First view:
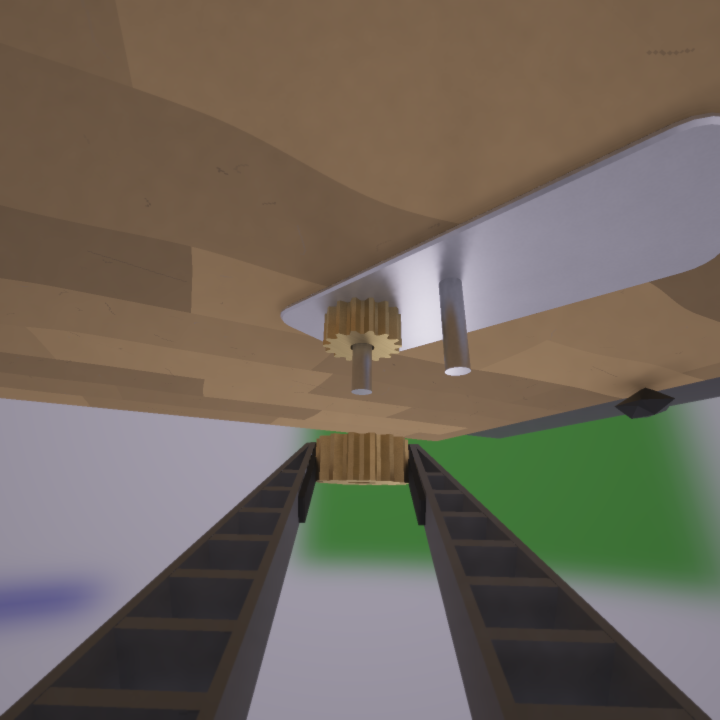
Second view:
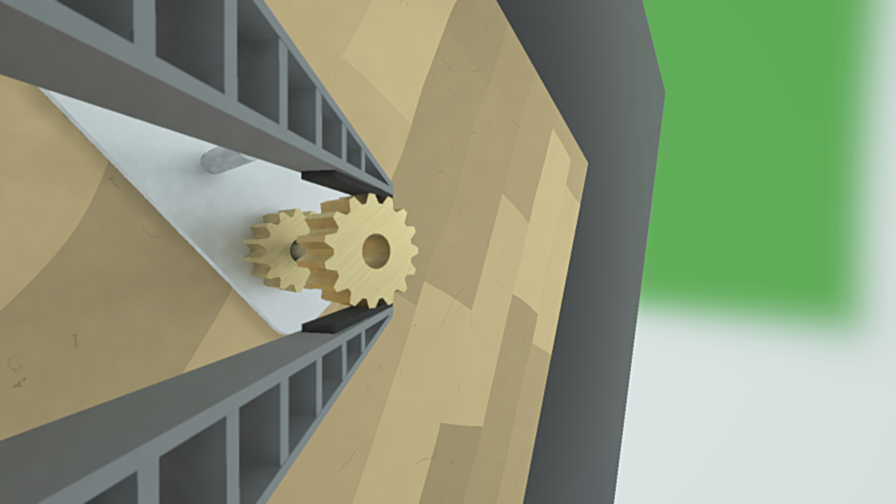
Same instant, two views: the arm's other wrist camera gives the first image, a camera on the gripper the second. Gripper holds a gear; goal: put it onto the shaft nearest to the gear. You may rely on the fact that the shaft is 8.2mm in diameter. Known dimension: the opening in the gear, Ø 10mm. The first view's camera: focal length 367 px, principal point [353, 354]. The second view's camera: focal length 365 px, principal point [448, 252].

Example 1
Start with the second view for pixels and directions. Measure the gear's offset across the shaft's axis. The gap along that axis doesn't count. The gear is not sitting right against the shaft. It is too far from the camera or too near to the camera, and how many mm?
Too near to the camera, by 5.9 mm.
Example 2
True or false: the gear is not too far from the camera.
True
